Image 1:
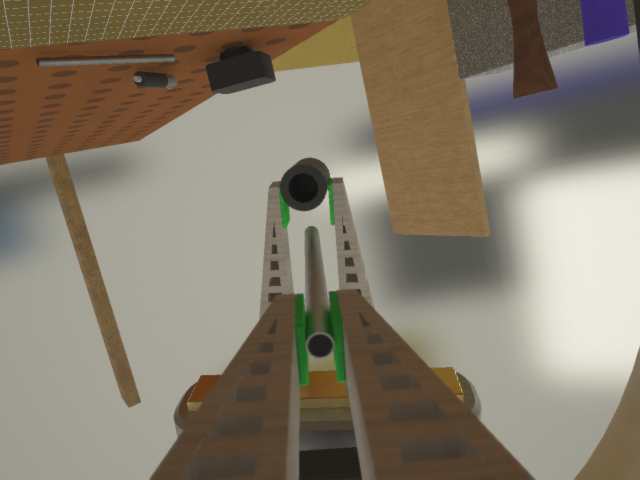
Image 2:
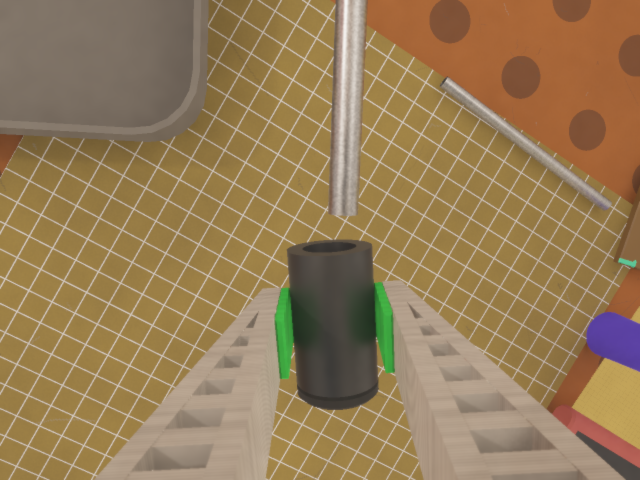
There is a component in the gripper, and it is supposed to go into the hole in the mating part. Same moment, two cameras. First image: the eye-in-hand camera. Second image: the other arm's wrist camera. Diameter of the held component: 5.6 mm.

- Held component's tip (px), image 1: [311, 232]
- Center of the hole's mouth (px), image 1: [303, 188]
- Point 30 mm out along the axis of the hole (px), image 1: [294, 200]
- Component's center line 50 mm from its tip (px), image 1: [314, 269]
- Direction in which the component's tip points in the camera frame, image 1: [-0.03, -0.23, 0.97]
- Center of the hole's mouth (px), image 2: [329, 247]
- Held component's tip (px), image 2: [342, 213]
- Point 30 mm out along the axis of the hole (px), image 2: [320, 108]
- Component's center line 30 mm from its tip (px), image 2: [349, 44]
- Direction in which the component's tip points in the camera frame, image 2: [-0.03, 0.99, 0.17]
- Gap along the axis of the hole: 0.0092 m
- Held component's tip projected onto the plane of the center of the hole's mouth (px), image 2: [345, 262]
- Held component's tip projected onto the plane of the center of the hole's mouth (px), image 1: [313, 227]

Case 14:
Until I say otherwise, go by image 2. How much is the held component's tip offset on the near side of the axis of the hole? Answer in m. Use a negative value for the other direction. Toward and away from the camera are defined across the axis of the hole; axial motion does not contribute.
+0.0165

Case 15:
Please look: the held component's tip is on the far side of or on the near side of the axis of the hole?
Near side

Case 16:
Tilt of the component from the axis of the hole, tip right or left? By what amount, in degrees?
Left, 5.5 deg

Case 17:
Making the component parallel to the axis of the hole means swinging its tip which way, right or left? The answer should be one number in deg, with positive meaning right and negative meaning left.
+5.5
